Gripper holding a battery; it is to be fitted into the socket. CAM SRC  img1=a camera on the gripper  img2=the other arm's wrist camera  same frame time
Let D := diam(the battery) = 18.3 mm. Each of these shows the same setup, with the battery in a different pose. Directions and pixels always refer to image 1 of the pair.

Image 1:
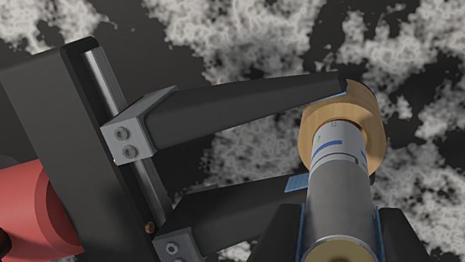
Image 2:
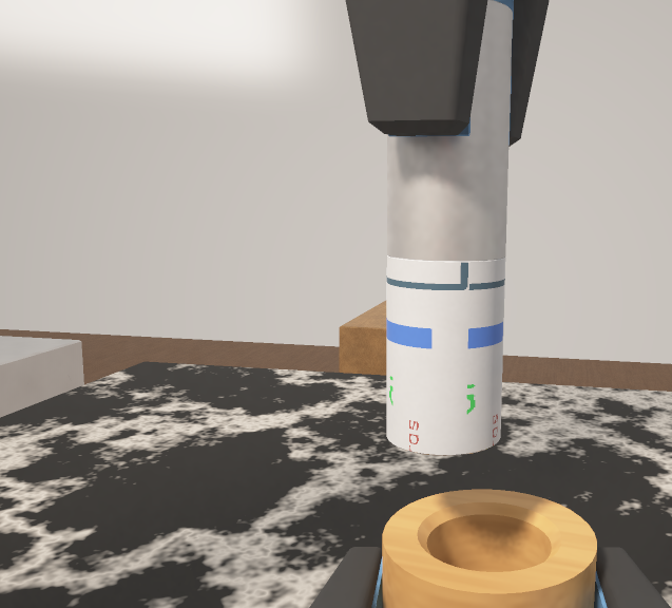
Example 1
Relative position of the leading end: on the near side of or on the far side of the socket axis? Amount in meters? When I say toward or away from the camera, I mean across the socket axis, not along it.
0.0077 m to the near side
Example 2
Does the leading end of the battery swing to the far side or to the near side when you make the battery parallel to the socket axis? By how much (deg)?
0°
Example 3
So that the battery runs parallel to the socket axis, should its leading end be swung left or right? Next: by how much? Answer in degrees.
0°

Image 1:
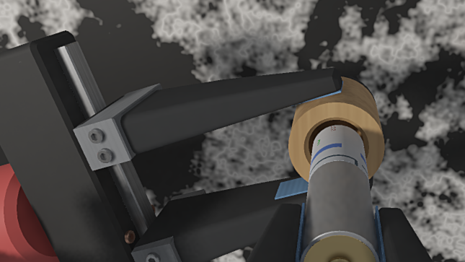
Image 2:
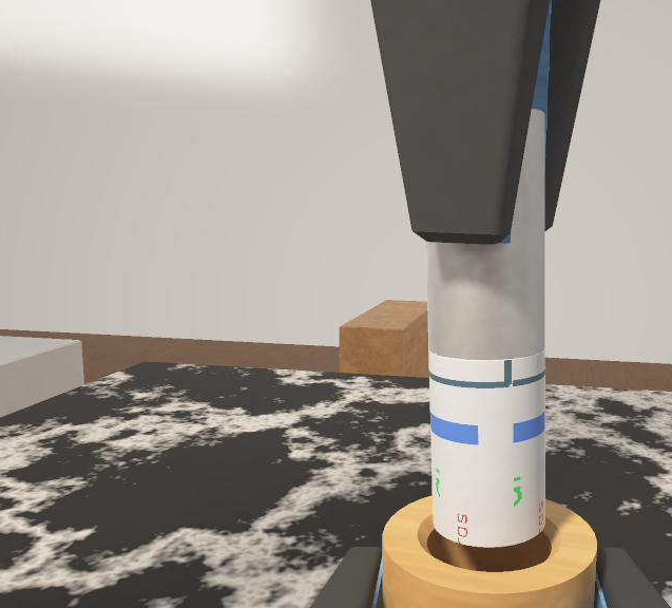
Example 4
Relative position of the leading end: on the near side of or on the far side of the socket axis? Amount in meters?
0.0003 m to the near side
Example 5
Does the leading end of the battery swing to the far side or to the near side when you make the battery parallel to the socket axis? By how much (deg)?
2° to the near side
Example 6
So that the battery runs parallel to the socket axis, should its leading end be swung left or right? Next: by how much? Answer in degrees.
0°

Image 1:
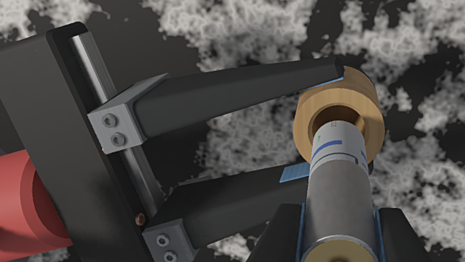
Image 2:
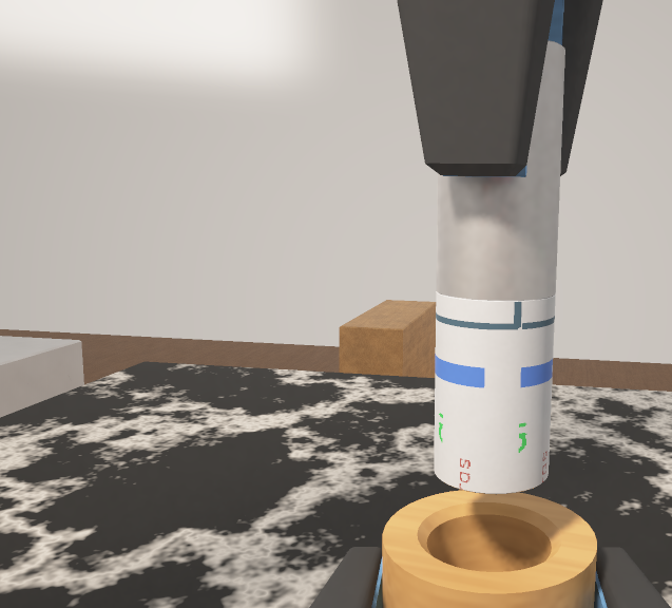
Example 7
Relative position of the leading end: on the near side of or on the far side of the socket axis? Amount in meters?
0.0000 m
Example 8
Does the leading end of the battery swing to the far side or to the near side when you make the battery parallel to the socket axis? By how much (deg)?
0°
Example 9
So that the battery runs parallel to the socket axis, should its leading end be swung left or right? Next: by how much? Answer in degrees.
0°

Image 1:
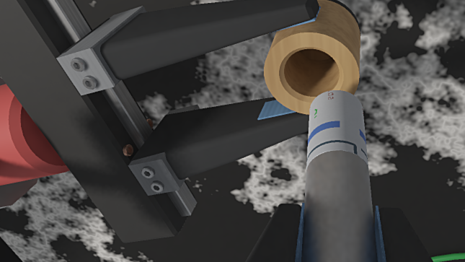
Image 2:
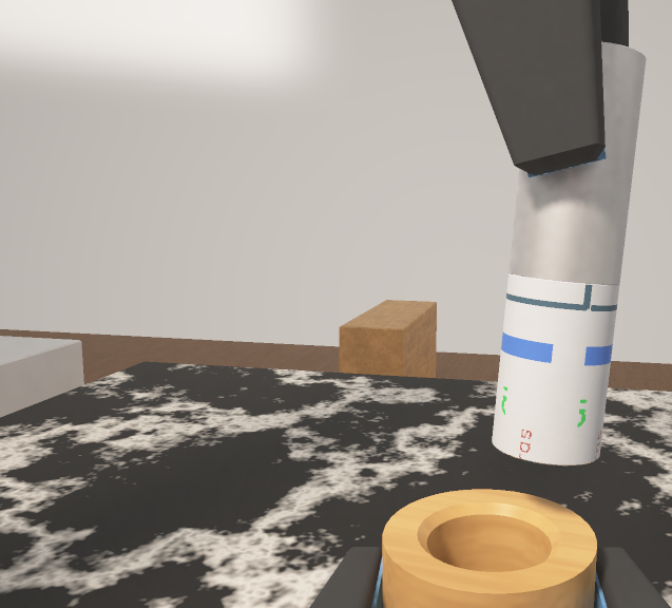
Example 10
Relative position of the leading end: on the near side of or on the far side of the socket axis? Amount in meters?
0.0052 m to the far side
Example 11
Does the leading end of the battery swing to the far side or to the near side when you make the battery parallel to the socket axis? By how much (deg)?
2° to the far side
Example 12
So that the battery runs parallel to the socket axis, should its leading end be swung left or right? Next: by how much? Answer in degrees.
5° right

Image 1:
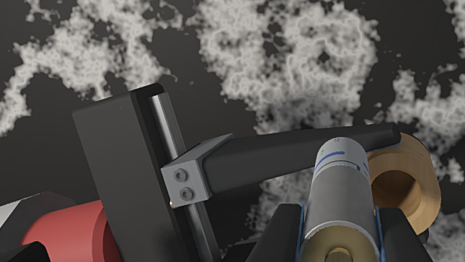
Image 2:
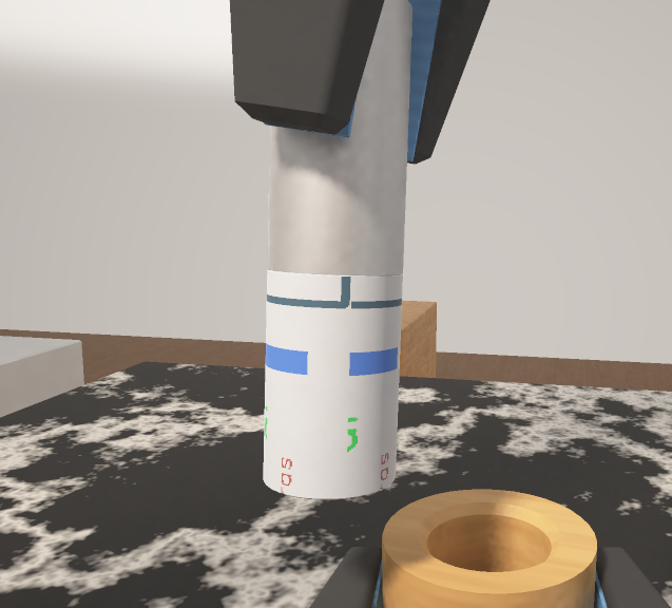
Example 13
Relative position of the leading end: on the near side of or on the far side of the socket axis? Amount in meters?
0.0169 m to the near side
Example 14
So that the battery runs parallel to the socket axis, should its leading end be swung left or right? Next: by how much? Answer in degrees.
4° right

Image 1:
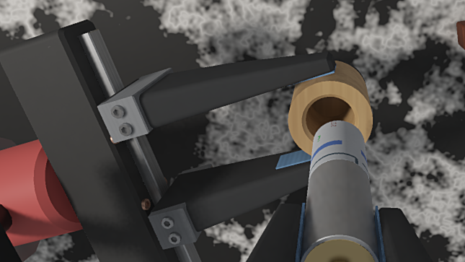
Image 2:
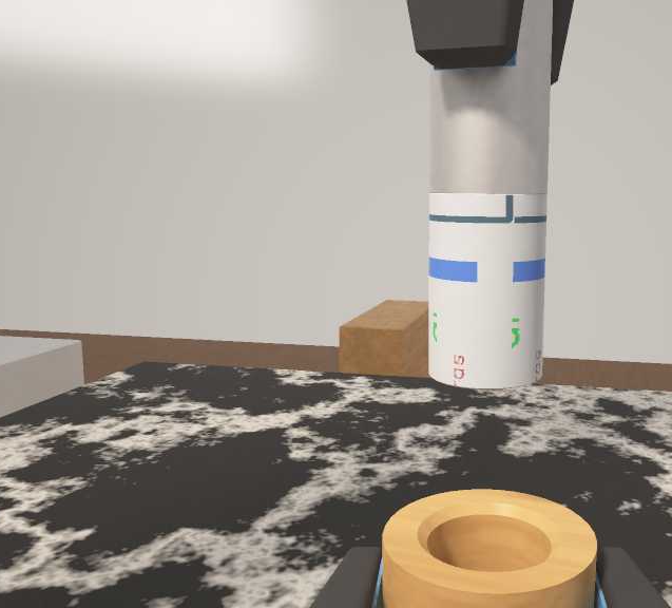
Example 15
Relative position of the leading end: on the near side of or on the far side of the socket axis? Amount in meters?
0.0022 m to the near side
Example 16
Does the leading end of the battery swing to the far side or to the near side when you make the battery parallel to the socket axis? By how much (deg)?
0°
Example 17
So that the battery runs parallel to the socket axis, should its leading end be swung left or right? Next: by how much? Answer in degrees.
1° left
